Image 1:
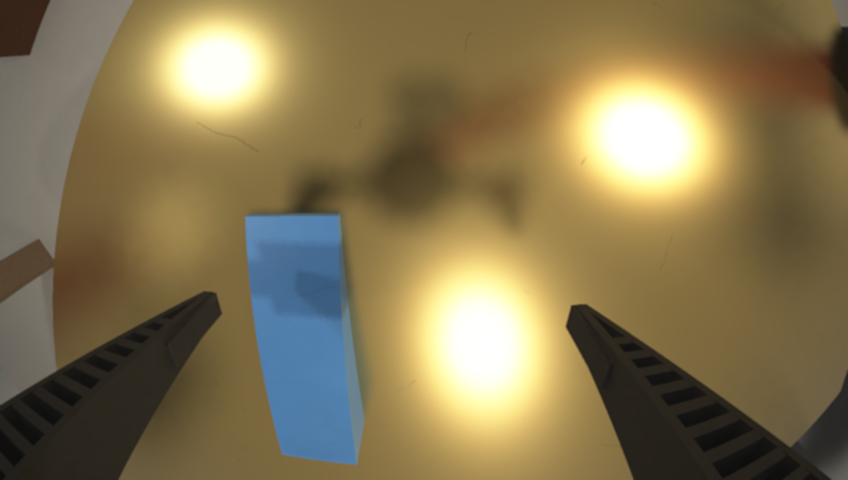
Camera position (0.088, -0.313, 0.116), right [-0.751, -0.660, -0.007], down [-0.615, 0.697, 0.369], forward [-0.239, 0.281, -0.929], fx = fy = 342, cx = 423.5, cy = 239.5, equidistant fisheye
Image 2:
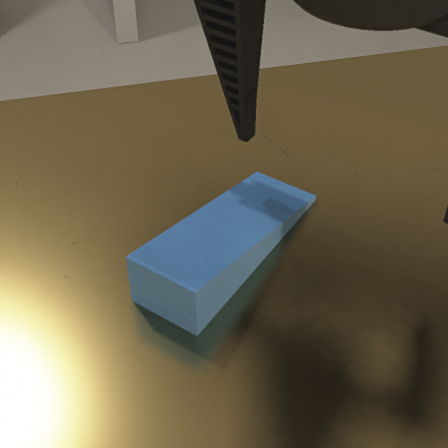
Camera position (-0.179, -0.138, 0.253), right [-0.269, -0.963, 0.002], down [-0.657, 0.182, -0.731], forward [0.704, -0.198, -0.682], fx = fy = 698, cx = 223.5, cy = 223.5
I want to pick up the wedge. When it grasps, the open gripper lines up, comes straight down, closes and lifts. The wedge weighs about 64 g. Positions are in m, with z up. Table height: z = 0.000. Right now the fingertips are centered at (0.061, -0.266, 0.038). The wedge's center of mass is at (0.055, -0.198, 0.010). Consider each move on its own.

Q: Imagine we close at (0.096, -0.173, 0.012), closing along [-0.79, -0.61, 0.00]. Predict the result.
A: A finger hits the wedge on the way in.

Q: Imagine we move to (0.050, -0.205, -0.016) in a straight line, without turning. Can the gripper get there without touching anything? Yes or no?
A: No

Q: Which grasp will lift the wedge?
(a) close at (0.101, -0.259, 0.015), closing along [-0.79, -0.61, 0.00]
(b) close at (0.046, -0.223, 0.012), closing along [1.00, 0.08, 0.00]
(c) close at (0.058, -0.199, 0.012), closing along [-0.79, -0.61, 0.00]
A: (c)
